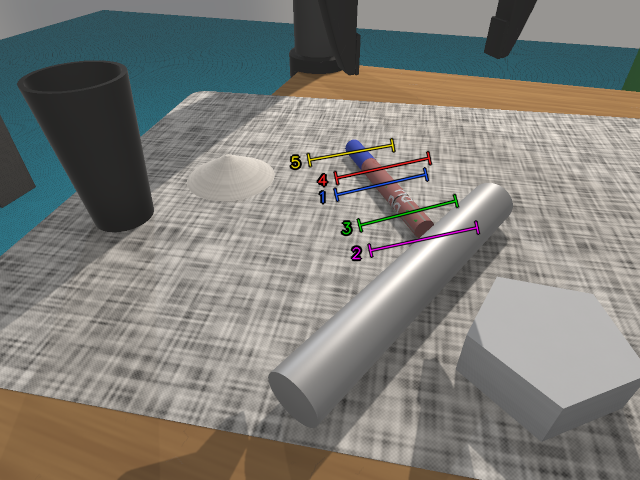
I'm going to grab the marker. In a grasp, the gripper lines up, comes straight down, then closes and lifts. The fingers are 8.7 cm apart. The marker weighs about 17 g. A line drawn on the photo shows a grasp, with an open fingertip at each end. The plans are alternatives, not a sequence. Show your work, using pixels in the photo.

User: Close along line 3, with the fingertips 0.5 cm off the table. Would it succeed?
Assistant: Open fingertips: (359, 225) and (455, 200)
Way in: clear.
The fingers overlap it by 1.1 cm from their tips.
Width at the pads: 1.5 cm
Once gripped, the pads press on it head-on.
Weight: about 17 g
Center of mass: (383, 182), 4.4 cm horizontally from the middle of where it's gripped
The pads can hold that.
Answer: Yes

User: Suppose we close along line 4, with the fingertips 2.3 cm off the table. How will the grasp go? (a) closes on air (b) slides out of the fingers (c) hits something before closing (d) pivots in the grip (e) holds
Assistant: Open fingertips: (336, 178) and (429, 158)
Way in: clear.
Between the pads: nothing. They close 0.7 cm short of it.
Answer: a

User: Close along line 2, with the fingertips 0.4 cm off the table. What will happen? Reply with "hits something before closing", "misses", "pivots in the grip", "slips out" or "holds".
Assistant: Open fingertips: (370, 250) and (477, 227)
Way in: a finger hits the solid steel rod at (485, 194).
Answer: hits something before closing
